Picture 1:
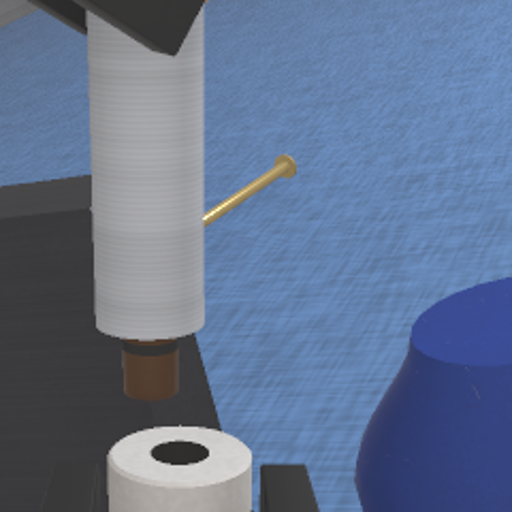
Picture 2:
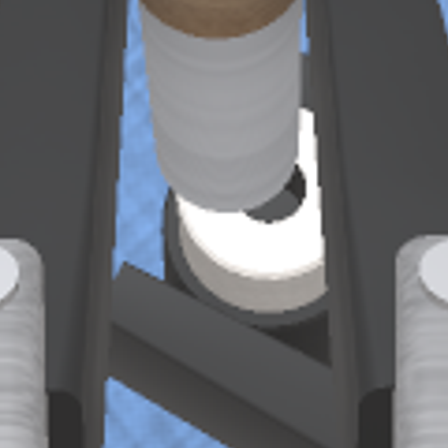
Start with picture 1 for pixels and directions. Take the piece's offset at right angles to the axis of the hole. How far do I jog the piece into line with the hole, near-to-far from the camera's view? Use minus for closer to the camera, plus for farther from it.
-2 mm
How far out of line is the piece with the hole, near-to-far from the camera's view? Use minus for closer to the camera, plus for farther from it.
+2 mm
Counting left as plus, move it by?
-3 mm
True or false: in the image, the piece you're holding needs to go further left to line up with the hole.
False
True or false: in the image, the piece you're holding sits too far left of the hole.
True
